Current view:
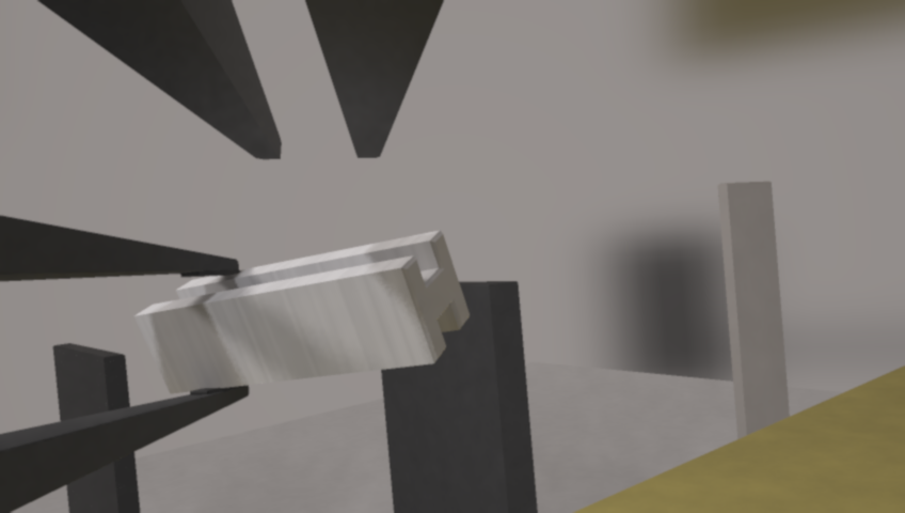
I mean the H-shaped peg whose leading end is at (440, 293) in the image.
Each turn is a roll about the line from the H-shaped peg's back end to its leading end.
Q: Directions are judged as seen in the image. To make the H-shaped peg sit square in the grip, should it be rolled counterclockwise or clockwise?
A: Clockwise

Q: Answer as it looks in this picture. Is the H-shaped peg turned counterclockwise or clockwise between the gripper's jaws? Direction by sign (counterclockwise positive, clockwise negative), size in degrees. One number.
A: +22

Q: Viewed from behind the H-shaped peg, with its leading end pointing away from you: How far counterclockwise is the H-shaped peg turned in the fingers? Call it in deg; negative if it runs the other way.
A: -22

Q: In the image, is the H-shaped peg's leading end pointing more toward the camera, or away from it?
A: Toward

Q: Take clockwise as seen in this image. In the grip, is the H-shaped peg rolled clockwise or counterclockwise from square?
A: Counterclockwise
